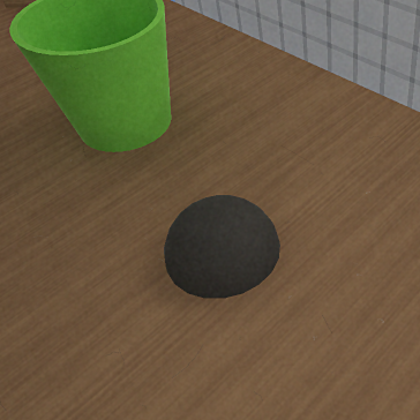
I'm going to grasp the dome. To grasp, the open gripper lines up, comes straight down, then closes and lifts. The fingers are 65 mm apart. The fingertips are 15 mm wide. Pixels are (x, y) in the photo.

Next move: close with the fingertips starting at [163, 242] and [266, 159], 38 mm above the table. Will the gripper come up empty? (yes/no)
yes
